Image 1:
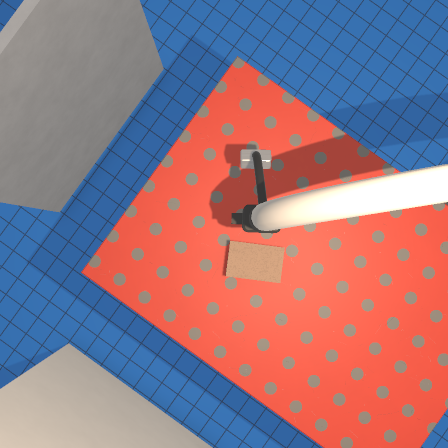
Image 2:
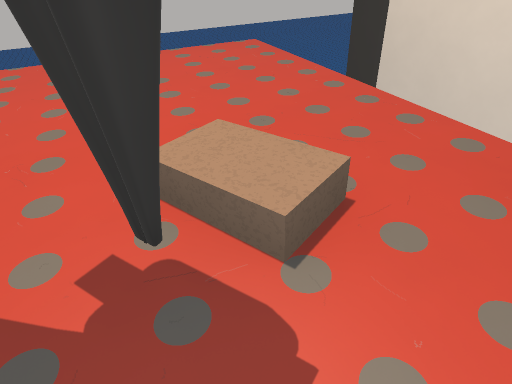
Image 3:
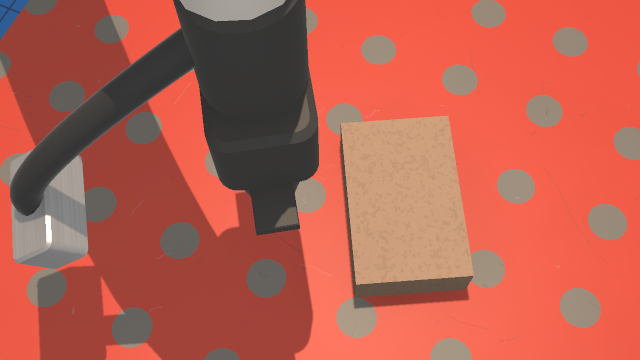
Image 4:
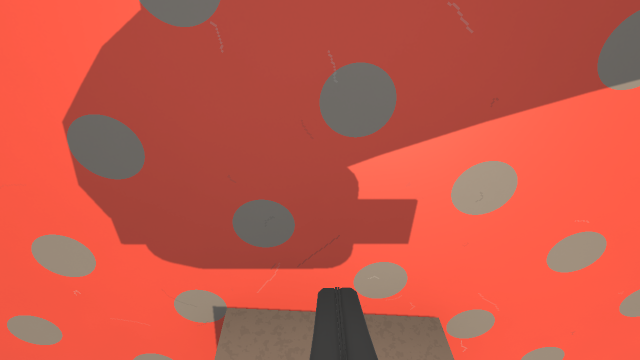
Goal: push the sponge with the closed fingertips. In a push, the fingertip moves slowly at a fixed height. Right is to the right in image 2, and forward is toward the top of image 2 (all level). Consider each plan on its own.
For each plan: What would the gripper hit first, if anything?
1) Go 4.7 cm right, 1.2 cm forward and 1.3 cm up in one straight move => Nothing
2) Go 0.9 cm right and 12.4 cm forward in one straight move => The sponge
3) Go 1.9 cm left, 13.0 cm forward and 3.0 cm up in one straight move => Nothing
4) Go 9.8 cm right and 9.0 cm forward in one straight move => The sponge
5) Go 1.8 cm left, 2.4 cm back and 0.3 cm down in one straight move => Nothing
